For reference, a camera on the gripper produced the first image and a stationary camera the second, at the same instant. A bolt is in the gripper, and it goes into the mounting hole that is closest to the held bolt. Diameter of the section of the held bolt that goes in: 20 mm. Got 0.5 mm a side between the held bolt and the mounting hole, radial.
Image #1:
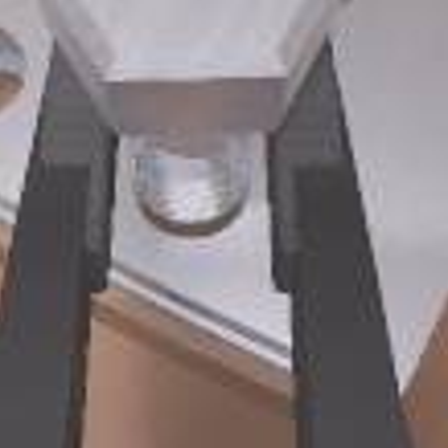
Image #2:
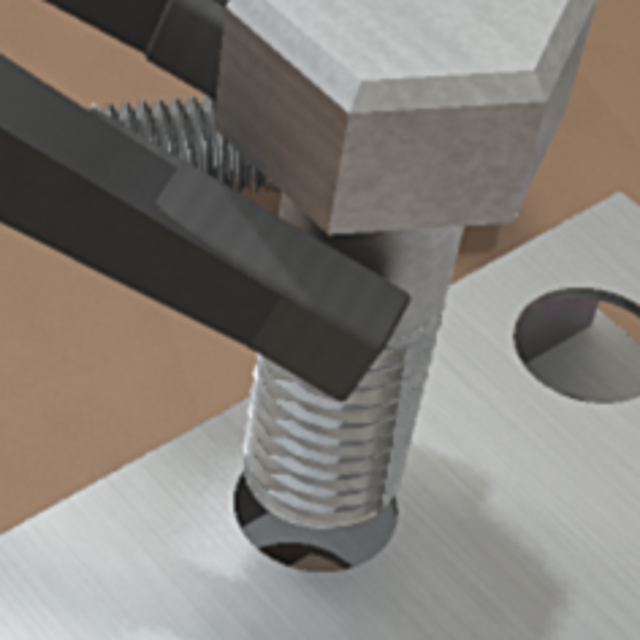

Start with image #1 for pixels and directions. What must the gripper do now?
It's lined up and straight, so push it straight in.
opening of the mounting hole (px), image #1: [191, 184]
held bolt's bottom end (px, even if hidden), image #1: [191, 172]
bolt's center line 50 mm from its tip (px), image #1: [191, 45]
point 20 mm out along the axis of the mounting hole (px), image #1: [191, 146]
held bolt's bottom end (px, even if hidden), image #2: [320, 470]
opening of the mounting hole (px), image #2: [315, 505]
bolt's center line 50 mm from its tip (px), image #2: [379, 175]
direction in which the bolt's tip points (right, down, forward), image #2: [0.02, 0.59, 0.81]
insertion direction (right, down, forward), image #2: [0.02, 0.59, 0.81]
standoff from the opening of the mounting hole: 7.3 mm
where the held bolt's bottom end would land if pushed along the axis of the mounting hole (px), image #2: [314, 505]
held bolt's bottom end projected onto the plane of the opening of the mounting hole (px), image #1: [191, 185]
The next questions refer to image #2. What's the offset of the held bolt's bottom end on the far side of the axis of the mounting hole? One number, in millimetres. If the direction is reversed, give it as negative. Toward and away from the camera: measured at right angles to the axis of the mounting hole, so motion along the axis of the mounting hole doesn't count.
0.0
